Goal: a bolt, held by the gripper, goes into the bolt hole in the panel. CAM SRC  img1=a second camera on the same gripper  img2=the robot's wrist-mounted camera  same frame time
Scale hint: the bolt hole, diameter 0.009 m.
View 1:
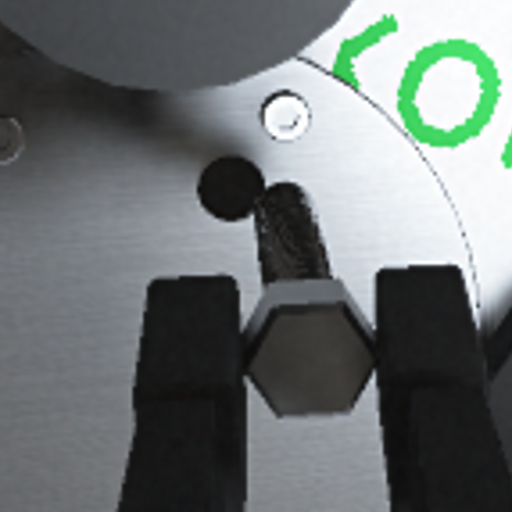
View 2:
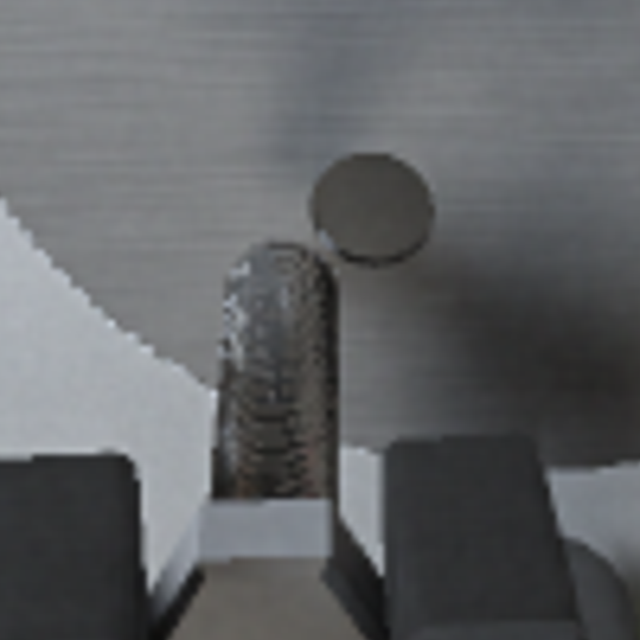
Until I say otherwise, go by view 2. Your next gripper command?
Tilt the bolt's rear end 4° left, pivoting on its tip. Move the bolt 5.2 mm right and 1.6 mm to the near side. Then slide it straight in.

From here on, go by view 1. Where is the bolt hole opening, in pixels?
[231, 189]

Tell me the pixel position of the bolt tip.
[284, 210]

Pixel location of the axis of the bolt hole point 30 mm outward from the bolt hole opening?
[259, 267]

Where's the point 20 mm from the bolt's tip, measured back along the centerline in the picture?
[294, 266]

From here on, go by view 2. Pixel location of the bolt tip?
[282, 289]

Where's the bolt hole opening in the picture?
[372, 210]

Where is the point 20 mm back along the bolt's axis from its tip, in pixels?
[276, 427]

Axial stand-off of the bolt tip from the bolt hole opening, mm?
12.0 mm

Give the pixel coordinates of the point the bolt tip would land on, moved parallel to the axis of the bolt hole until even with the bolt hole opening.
[298, 216]

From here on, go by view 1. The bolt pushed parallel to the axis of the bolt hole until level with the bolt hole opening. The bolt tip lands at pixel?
[272, 181]
